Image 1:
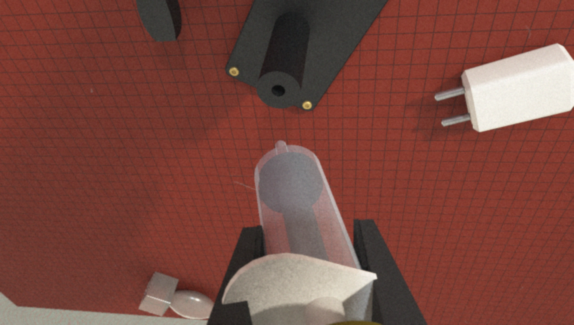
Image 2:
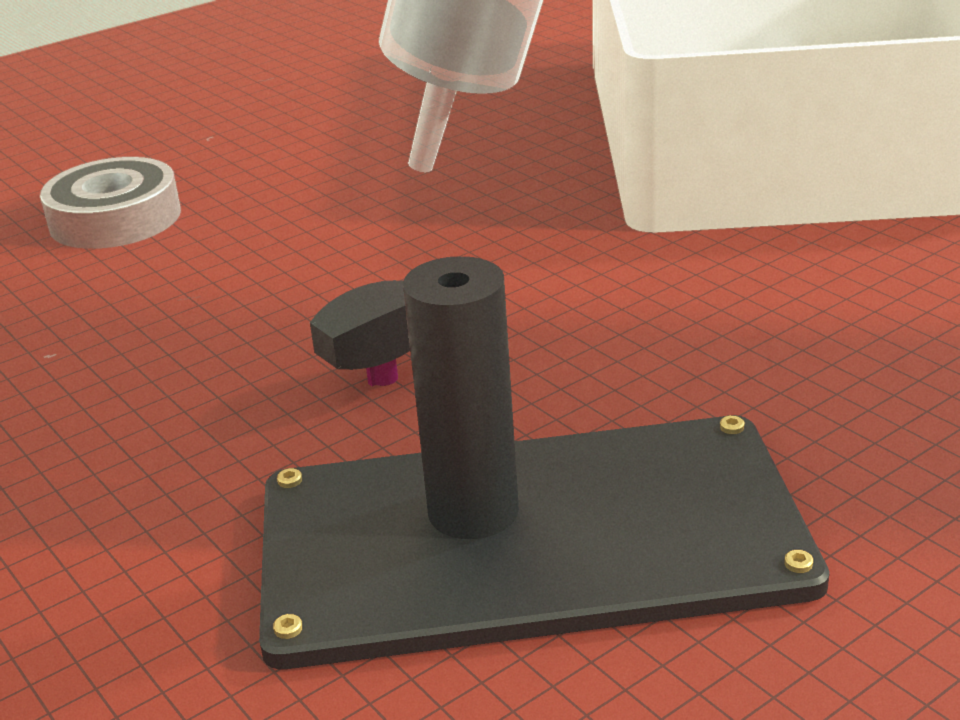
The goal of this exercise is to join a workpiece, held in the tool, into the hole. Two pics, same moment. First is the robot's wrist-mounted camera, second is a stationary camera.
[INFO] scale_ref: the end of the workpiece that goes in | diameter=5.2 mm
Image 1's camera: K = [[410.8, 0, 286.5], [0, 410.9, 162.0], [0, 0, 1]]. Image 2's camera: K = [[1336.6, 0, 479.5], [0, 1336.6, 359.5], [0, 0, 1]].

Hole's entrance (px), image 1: (278, 90)
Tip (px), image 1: (280, 145)
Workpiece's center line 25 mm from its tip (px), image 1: (289, 181)
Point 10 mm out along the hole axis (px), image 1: (275, 105)
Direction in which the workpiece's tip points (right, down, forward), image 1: [-0.14, -0.53, 0.84]
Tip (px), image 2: (420, 165)
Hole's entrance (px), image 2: (453, 279)
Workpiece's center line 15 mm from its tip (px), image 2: (441, 87)
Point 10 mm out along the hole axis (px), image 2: (449, 231)
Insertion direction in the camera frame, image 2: [0.07, 0.85, 0.53]
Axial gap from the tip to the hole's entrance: 26 mm
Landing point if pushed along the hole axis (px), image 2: (433, 299)
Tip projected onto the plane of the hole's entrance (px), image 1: (288, 104)
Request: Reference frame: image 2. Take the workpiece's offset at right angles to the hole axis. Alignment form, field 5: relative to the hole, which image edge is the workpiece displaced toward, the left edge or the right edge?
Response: Left edge
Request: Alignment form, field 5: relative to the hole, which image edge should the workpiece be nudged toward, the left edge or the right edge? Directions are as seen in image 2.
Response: Right edge
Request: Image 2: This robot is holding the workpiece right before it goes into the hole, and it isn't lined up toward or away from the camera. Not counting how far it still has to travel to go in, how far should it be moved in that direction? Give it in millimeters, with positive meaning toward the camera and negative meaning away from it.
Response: -7 mm
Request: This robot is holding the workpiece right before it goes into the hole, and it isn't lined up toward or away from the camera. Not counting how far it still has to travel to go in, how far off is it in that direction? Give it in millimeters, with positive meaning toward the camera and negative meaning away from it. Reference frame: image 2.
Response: +7 mm
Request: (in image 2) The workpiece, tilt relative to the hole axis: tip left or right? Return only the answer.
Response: Left
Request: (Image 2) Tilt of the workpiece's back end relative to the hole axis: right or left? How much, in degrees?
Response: 18 deg right
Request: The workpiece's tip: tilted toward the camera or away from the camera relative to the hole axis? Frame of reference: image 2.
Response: Away
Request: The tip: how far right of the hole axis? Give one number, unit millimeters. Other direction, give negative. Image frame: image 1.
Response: +5
